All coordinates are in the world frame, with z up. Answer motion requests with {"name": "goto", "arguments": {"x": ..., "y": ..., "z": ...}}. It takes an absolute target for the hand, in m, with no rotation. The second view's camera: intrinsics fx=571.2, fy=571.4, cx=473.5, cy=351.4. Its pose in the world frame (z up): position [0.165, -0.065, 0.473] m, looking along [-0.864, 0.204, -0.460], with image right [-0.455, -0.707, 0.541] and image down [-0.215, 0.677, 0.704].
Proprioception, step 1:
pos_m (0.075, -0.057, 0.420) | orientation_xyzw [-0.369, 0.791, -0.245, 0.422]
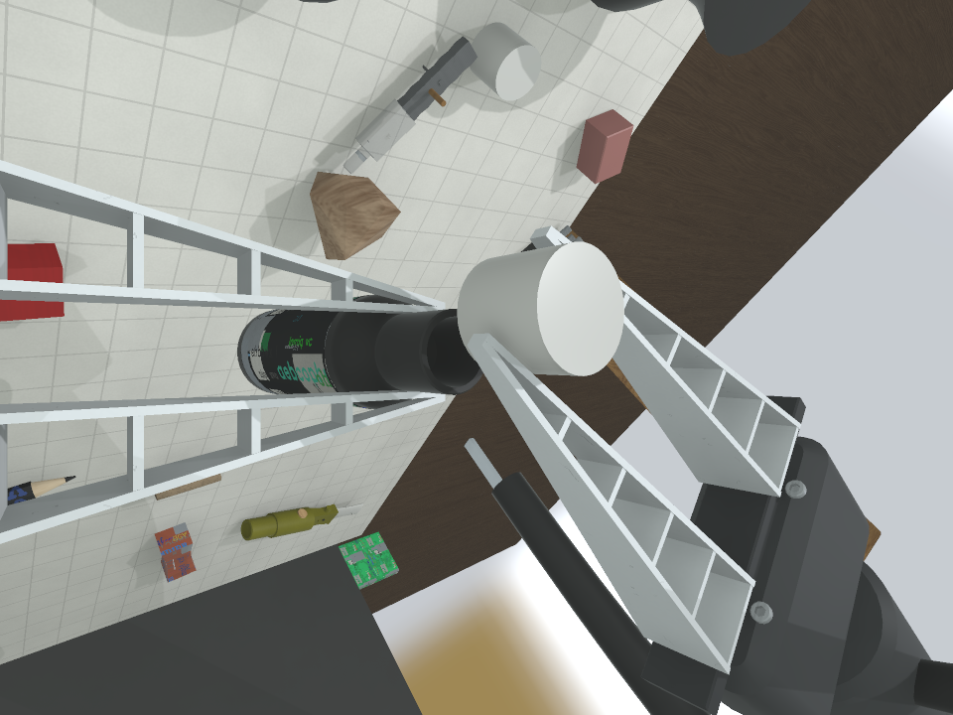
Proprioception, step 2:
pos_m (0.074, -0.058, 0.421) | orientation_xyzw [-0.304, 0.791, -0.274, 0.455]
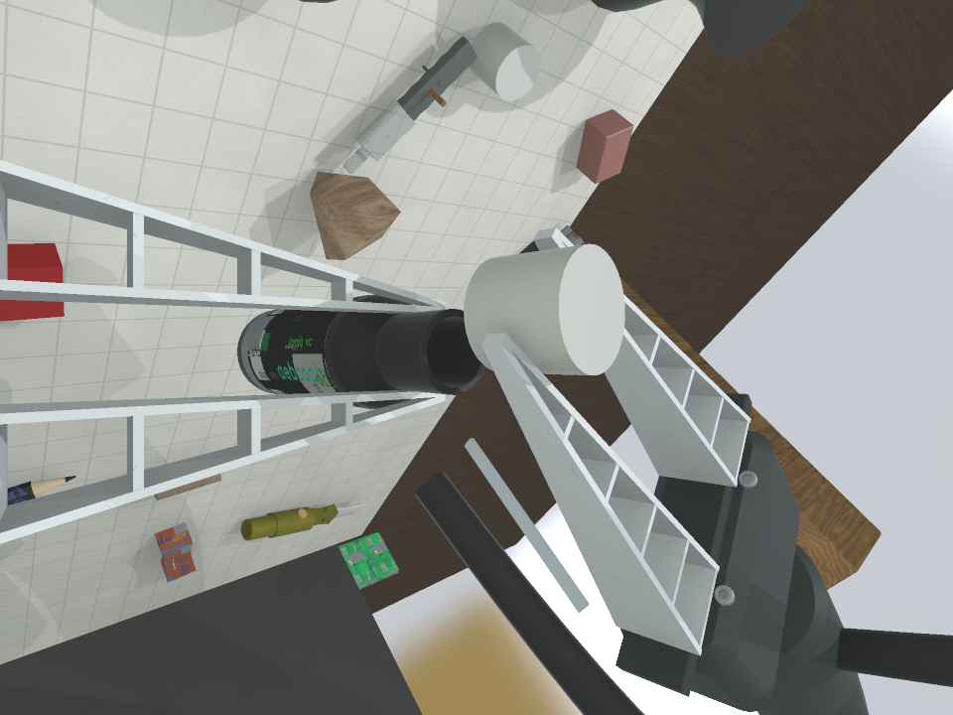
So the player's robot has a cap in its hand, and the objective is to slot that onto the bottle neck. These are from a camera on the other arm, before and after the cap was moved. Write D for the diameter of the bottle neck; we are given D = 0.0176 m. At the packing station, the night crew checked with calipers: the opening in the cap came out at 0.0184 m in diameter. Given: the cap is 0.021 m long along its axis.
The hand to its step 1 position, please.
{"name": "goto", "arguments": {"x": 0.075, "y": -0.057, "z": 0.420}}
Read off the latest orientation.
[-0.304, 0.791, -0.274, 0.455]
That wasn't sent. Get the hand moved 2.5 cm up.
{"name": "goto", "arguments": {"x": 0.074, "y": -0.058, "z": 0.446}}
